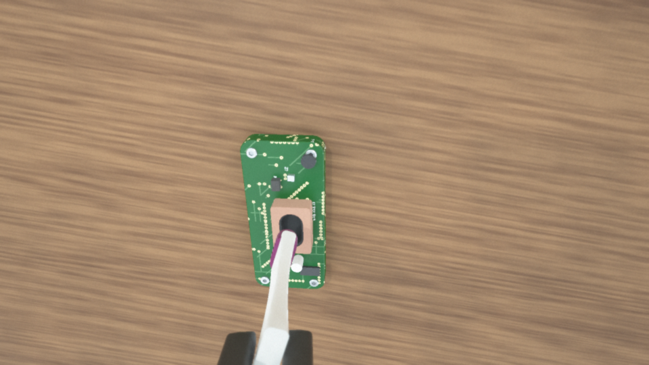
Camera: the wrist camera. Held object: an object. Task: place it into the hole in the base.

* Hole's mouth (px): (291, 231)
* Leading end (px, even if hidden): (284, 246)
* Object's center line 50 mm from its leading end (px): (275, 307)
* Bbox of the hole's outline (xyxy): [280, 215, 301, 245]
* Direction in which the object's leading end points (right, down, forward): [-0.06, -0.20, 0.98]
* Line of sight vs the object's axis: 22°
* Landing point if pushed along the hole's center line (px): (288, 232)
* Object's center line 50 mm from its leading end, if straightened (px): (256, 342)
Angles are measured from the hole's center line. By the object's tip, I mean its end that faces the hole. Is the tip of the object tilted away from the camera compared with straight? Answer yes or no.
yes
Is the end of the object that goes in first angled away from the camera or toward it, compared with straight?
away
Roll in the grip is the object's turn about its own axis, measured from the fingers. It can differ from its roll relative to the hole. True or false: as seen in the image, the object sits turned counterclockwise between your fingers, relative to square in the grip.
False
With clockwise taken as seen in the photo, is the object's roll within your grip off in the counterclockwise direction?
No
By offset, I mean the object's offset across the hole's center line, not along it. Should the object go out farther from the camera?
No
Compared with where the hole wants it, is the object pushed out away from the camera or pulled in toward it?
Pushed out
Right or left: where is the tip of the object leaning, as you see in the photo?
left
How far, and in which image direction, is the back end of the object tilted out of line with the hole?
3° to the right
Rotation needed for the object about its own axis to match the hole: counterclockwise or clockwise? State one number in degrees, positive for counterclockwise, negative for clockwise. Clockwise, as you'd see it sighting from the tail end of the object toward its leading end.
+18
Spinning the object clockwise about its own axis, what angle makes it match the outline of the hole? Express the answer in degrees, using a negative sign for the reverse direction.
-18
